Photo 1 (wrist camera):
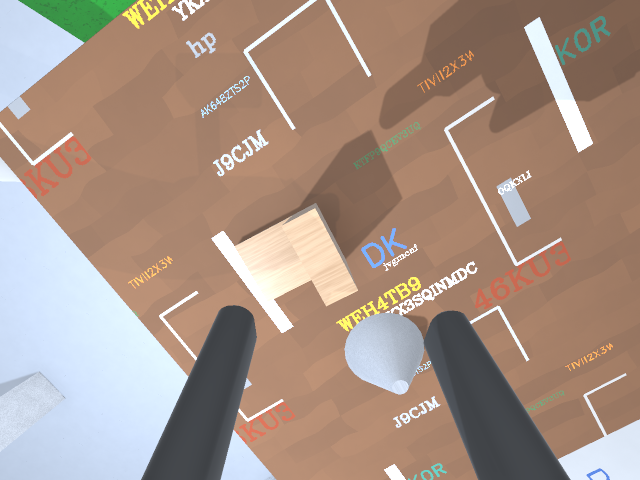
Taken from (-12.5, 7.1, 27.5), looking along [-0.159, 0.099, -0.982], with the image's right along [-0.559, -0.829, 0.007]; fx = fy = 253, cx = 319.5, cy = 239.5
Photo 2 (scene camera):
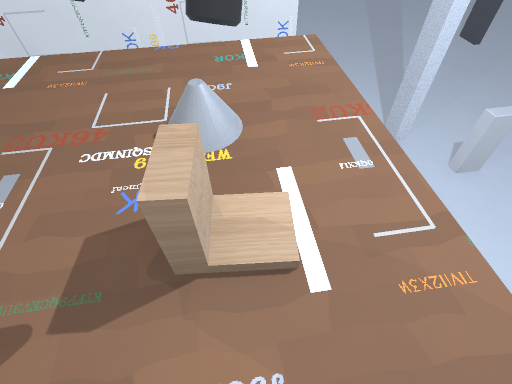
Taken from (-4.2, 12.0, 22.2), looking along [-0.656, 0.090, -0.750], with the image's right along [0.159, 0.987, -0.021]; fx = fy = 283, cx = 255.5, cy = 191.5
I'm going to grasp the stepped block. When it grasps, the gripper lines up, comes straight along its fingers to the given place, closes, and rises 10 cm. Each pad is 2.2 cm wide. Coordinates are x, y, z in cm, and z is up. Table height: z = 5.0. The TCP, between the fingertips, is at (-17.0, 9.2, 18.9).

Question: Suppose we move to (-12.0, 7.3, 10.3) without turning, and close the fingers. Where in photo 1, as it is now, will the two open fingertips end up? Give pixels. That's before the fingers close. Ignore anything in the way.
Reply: (264, 186) and (359, 188)

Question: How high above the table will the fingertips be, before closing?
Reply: 5.3 cm

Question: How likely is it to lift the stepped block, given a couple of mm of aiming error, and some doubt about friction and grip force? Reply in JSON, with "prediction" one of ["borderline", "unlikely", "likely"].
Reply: {"prediction": "unlikely"}
